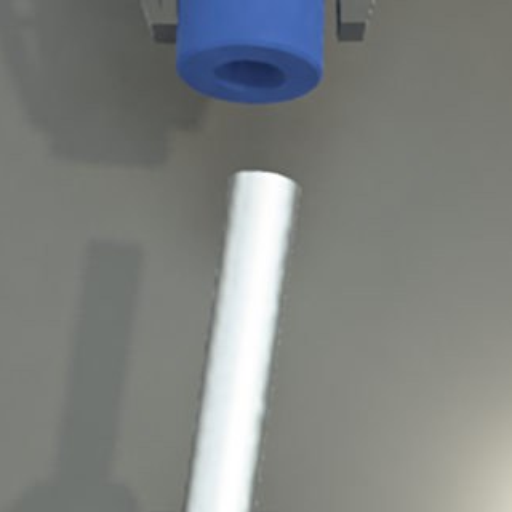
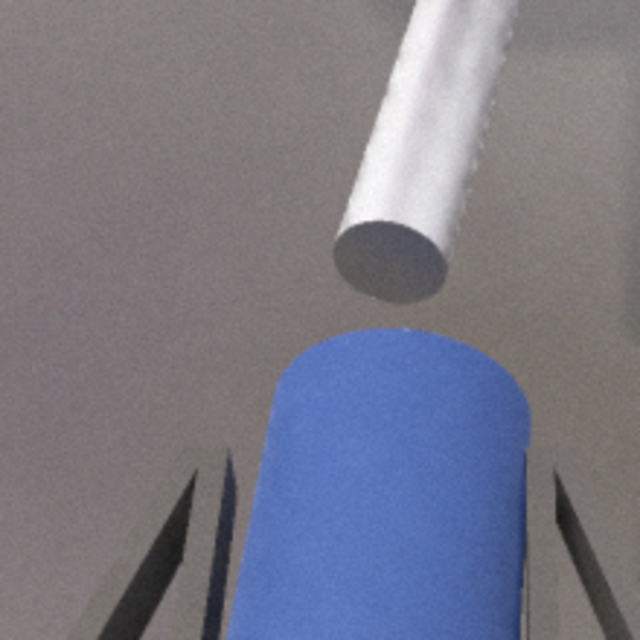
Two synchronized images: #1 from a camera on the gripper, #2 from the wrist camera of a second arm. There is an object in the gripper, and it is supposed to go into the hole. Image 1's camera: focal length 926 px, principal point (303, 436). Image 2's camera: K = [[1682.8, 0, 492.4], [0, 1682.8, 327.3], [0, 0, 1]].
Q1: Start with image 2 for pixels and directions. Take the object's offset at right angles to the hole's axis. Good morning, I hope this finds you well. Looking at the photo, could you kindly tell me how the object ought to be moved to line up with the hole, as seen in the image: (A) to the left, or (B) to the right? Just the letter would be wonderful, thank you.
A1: B
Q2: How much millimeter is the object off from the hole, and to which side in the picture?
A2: 2 mm to the left
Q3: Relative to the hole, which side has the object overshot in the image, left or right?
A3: Left
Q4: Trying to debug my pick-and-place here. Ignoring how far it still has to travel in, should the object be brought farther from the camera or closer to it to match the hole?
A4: Farther
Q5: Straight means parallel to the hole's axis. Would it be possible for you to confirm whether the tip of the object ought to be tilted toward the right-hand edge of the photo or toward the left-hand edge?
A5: It ought to be tilted toward the right-hand edge.
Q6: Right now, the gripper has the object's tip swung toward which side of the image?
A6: Left
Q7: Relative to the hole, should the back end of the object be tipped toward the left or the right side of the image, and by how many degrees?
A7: Toward the left side, 6 degrees
